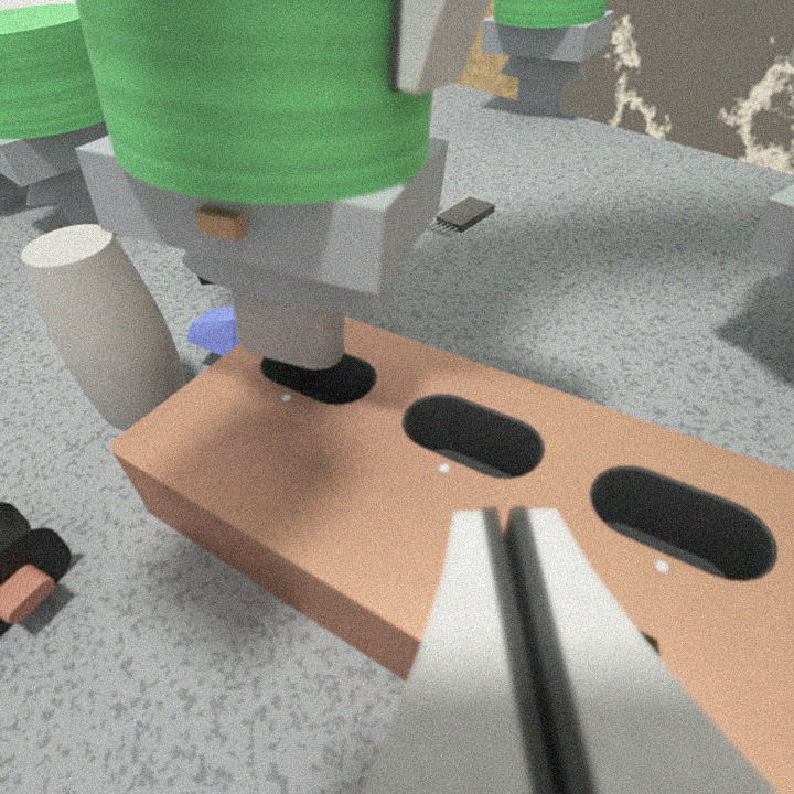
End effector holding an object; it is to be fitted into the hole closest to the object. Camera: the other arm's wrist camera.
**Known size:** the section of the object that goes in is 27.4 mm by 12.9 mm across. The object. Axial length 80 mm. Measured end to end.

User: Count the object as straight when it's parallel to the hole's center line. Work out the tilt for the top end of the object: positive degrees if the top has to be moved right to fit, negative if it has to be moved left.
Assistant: -8°
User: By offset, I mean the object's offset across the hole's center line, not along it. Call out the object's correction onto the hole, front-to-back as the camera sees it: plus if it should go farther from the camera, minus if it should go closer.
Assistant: -5.1 mm
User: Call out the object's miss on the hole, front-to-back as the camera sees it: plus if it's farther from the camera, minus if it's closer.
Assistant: +5.1 mm
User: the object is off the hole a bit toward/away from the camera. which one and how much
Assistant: away, 5.1 mm
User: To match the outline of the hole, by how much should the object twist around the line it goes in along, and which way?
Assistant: Clockwise, 14°.
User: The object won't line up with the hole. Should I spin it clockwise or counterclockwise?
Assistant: Spin it 14° clockwise.
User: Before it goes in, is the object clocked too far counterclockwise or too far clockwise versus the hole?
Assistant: counterclockwise
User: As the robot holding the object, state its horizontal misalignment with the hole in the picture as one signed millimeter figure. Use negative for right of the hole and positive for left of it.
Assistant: +5.1 mm
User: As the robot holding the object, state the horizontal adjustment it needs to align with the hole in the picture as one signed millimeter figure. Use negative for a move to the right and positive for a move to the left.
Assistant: -5.1 mm
